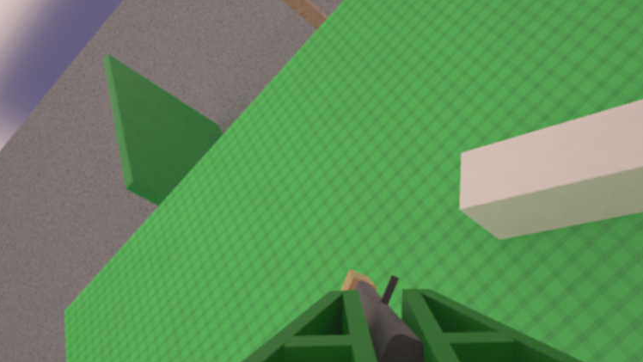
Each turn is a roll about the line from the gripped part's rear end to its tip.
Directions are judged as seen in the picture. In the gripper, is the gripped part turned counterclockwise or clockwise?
clockwise
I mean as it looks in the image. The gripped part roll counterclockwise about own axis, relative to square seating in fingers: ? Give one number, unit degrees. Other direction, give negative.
-25
